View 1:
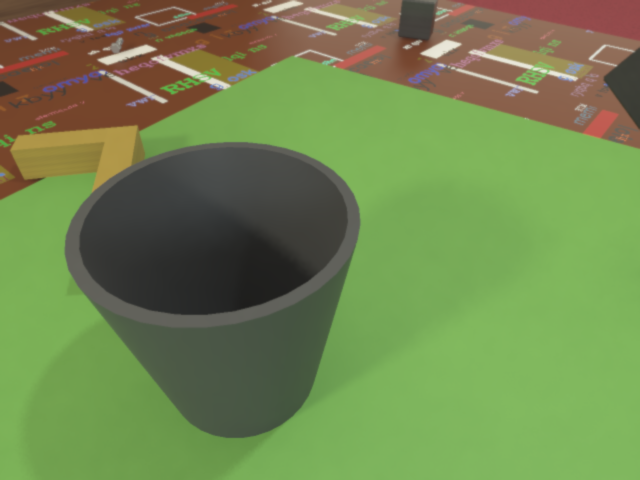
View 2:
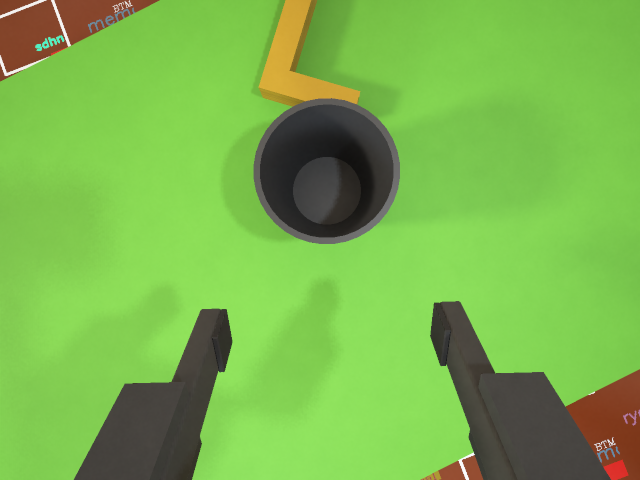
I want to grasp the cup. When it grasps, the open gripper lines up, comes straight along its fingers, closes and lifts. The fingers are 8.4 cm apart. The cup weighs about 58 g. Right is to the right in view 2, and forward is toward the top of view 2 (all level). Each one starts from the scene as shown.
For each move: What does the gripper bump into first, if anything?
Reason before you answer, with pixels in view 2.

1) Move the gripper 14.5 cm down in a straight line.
Path of the gripper's tip: (330, 322) to (329, 290)
Height above the table: 12.6 cm to -1.9 cm
After 12.2 cm, a finger hits the table at (402, 301).
Answer: The table

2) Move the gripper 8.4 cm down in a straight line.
Path of the gripper's tip: (330, 322) to (329, 299)
Height above the table: 12.6 cm to 4.2 cm
Nothing is in the way.
Answer: Nothing

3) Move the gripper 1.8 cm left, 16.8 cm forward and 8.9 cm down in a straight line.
Path of the gripper's tip: (330, 322) to (300, 36)
Height above the table: 12.6 cm to 3.7 cm
After 9.7 cm, a finger hits the cup at (398, 159).
Answer: The cup
